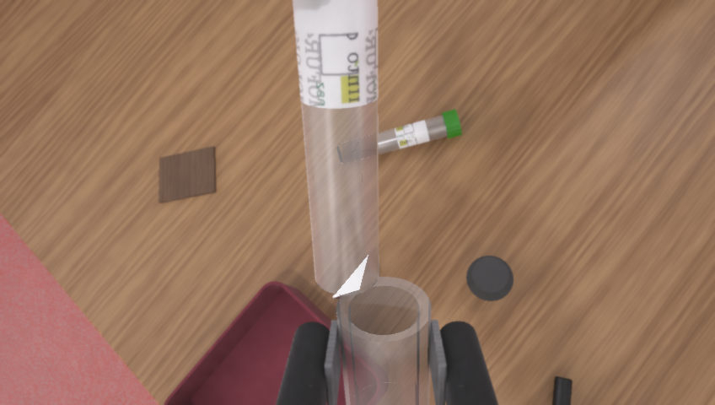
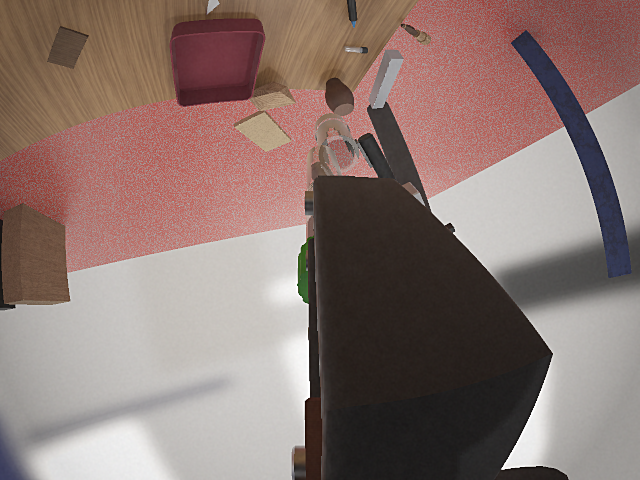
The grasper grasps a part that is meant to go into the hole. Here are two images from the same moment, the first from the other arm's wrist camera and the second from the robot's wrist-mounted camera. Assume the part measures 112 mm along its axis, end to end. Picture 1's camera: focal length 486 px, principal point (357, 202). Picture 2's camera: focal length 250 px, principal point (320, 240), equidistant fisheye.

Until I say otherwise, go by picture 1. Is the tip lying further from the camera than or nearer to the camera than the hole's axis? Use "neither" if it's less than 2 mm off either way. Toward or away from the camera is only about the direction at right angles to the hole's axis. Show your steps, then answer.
Picture 1: tip at (347, 277), hole at (383, 306)
Picture 2: tip at (321, 158), hole at (339, 154)
Let g be the gap along the axis, d the offset away from picture 1's camera, and s the offset to the right in picture 1
s ≈ -10.4 mm
In picture 1 it looks 9.0 mm out along the axis: 0.75 g + 0.67 d + 0.03 s = 9.0
In picture 2 it looks -0.9 mm out along the axis: 0.36 g - 0.89 d - 0.28 s = -0.9
Solving: g = 6.3 mm, d = 6.8 mm
Answer: Further

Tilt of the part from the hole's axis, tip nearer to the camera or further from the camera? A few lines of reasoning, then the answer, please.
If it were straight, the part would be seen about 52° from end-on
It's seen about 54° from end-on
Its back end leans 54 - 52 = 2° further from the camera, so its tip points nearer to the camera
Answer: Nearer

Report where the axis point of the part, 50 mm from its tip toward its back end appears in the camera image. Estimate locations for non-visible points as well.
(340, 119)

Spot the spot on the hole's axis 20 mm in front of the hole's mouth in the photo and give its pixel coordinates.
(381, 251)

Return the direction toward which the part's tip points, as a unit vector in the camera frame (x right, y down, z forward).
[0.03, 0.89, 0.46]

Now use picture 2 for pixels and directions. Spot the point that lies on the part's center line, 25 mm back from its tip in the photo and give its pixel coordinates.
(323, 172)

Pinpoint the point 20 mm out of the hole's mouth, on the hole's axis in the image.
(342, 165)

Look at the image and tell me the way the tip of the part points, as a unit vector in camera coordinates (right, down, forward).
[-0.04, -0.60, 0.80]

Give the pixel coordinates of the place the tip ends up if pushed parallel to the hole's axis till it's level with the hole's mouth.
(320, 155)

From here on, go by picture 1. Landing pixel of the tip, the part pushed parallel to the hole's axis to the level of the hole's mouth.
(348, 293)

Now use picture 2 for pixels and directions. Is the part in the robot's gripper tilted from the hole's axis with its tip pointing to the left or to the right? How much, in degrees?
Left, 1 degree

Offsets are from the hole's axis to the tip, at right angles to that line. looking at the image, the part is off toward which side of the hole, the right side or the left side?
the left side

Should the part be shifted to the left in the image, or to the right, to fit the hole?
It should be shifted to the right.
